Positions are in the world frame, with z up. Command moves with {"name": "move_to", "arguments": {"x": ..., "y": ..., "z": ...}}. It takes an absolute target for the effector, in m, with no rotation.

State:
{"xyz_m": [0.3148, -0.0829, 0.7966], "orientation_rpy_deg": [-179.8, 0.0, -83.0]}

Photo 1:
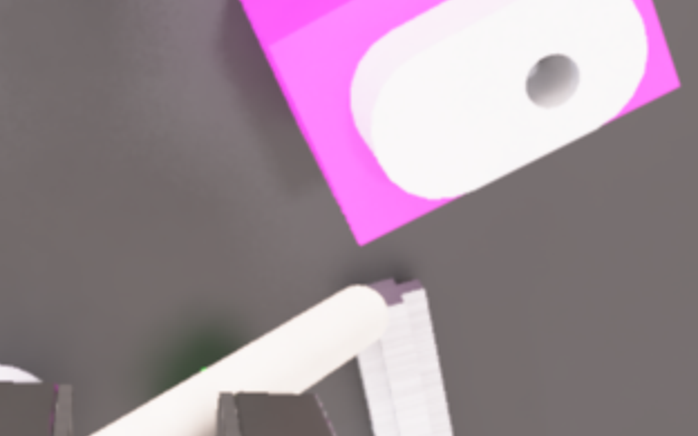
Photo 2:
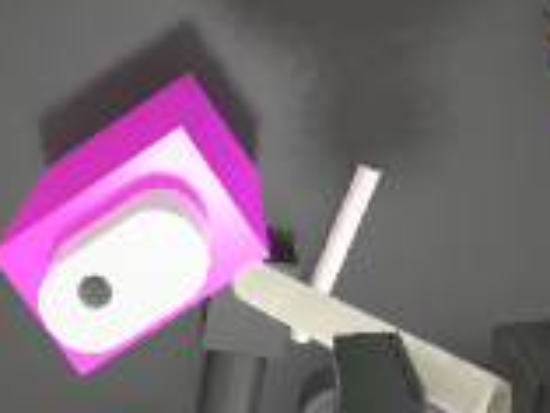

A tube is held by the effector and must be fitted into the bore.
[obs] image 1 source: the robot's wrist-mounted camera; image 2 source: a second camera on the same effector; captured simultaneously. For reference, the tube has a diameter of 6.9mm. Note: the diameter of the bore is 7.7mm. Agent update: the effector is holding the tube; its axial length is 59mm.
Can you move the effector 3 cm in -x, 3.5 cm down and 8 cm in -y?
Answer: {"name": "move_to", "arguments": {"x": 0.2848, "y": -0.1629, "z": 0.7616}}
